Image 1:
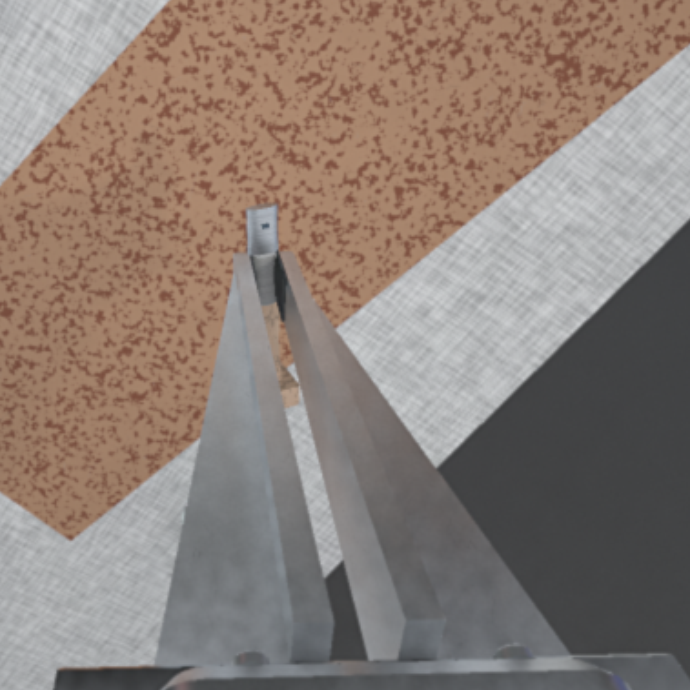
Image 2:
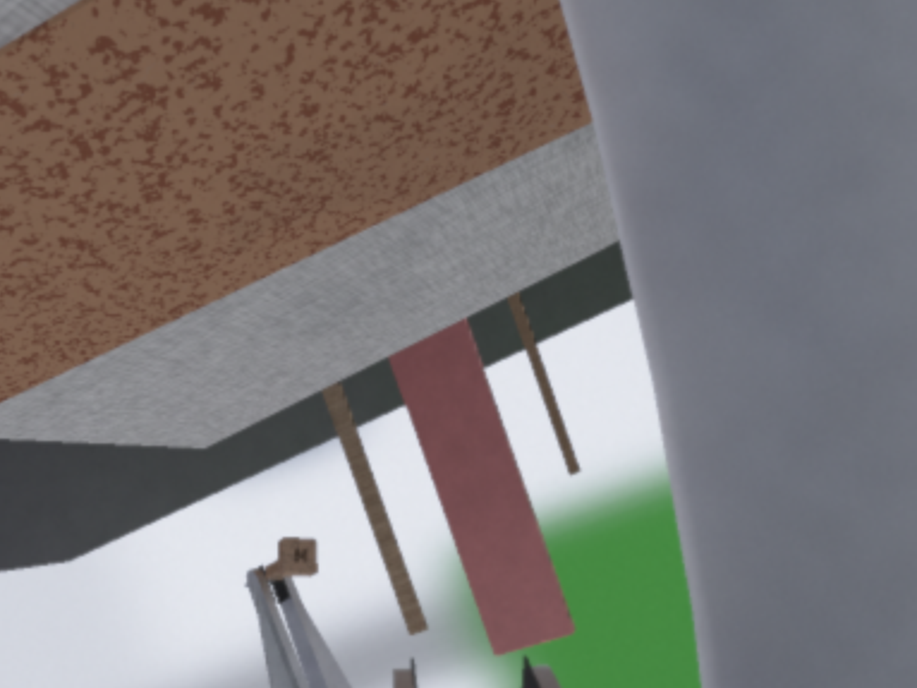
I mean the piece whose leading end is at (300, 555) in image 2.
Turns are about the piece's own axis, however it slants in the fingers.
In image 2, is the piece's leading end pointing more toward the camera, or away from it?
Toward
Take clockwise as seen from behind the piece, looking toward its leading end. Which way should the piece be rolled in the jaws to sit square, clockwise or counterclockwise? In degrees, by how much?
18.4° clockwise
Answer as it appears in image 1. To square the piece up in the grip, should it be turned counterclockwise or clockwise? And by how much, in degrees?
18.4° clockwise
